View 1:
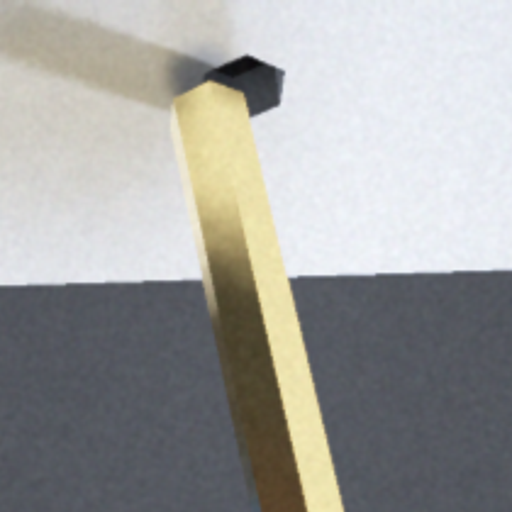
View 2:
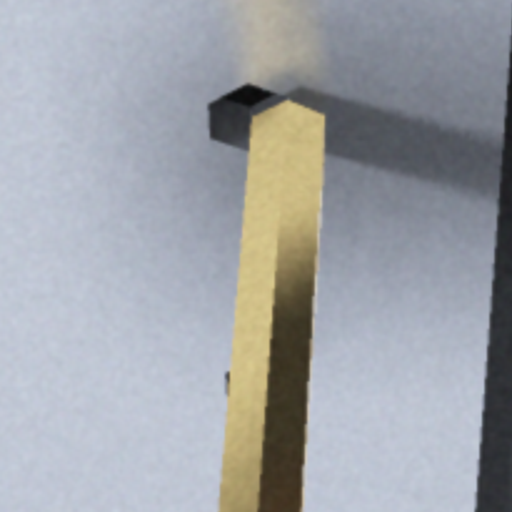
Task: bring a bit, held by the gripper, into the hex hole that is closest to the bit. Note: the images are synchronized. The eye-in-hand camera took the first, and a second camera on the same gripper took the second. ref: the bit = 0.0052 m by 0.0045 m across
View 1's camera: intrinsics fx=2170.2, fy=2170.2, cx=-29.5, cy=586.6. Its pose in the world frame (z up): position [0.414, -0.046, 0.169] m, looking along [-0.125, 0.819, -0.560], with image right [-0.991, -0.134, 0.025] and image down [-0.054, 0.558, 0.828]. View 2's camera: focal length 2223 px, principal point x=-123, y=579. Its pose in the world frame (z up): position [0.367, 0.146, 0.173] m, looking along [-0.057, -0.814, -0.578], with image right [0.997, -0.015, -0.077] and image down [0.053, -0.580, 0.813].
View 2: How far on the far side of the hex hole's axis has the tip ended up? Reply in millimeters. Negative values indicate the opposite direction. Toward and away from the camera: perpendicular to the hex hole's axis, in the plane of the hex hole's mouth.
0
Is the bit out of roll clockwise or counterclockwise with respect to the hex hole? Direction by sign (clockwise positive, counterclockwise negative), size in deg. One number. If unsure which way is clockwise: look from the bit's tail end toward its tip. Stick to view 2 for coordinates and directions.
0.0
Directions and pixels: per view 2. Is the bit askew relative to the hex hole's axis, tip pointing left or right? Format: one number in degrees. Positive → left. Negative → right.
-4.5
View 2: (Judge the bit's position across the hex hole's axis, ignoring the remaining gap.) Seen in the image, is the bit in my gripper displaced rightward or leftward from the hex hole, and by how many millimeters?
Rightward, 2 mm
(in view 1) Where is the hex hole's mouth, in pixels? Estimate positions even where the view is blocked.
x=242, y=89
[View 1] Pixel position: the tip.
x=205, y=107
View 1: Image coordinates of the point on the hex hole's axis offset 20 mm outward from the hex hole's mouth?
x=275, y=327
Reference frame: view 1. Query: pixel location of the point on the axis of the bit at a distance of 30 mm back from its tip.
x=292, y=491
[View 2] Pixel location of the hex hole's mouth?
x=249, y=118
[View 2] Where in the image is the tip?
x=289, y=128
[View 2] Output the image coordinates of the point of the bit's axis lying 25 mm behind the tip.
x=267, y=429
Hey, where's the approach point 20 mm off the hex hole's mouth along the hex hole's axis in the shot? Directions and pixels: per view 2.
x=255, y=356
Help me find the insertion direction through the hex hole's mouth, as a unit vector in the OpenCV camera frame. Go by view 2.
[0.08, -0.81, 0.58]
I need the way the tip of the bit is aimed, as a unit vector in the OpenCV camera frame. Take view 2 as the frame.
[0.16, -0.80, 0.58]
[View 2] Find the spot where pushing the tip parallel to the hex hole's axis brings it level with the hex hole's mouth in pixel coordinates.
x=288, y=113
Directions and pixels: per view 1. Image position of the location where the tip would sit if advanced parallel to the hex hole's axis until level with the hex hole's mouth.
x=204, y=92
